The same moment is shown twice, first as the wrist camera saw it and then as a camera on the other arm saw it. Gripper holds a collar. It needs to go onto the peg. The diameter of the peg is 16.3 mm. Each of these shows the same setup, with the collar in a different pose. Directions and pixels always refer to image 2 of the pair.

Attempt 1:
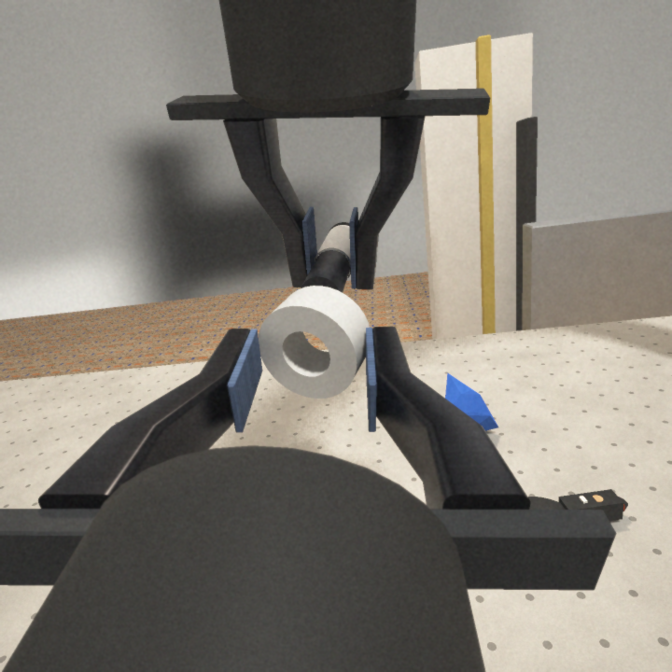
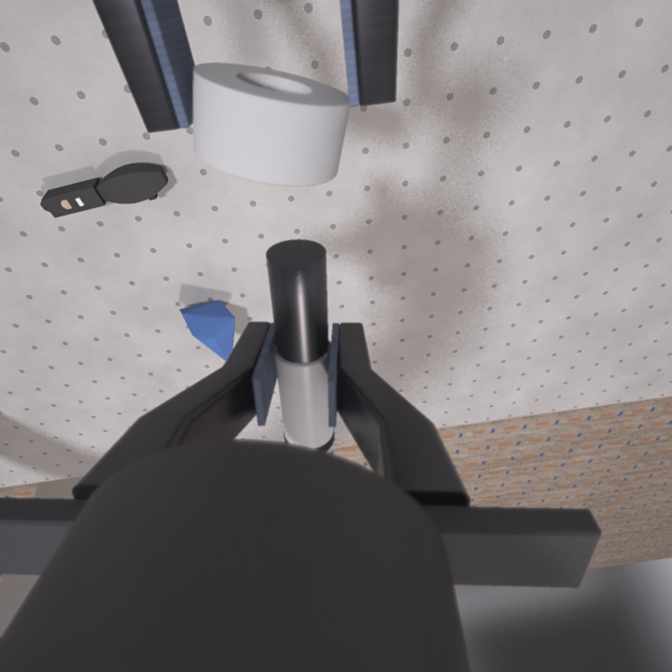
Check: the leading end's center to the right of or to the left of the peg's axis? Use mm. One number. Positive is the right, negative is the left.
-5
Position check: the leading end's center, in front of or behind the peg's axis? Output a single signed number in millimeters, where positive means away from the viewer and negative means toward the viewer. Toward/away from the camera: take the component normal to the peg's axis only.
4

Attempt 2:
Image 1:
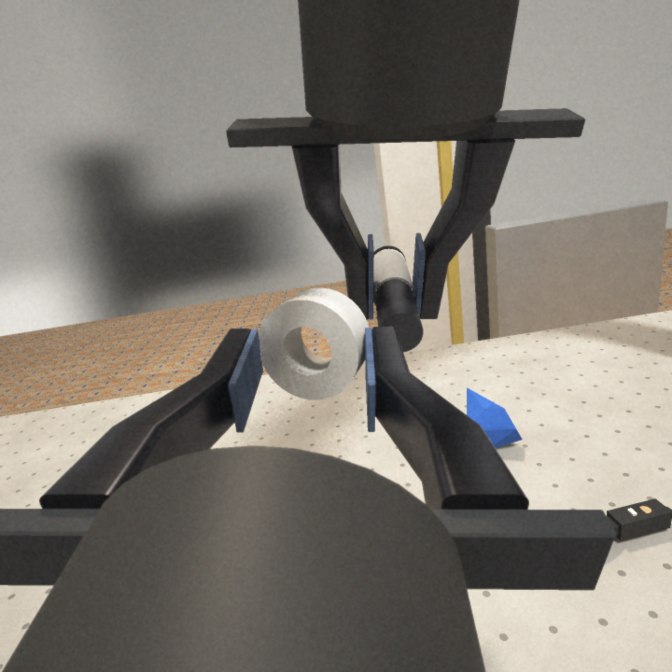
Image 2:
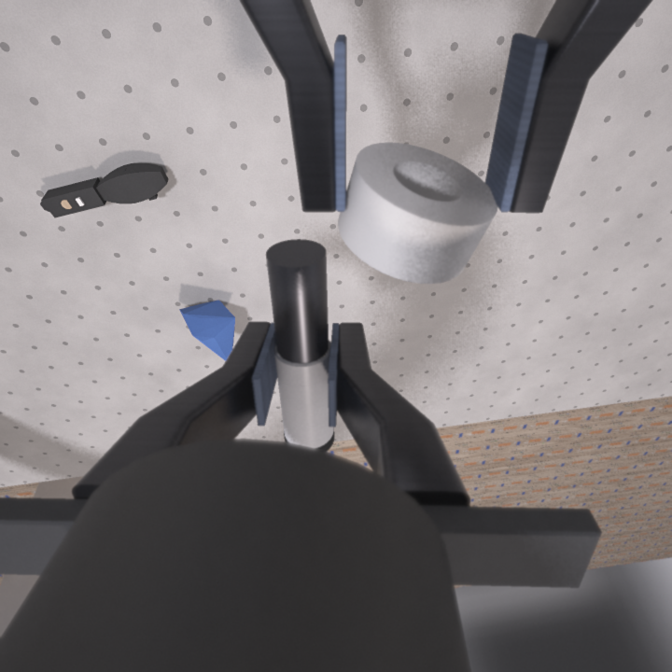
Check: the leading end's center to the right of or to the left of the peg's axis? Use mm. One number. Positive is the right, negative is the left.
28
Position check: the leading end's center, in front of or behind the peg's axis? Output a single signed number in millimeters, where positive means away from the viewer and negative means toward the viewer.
-3
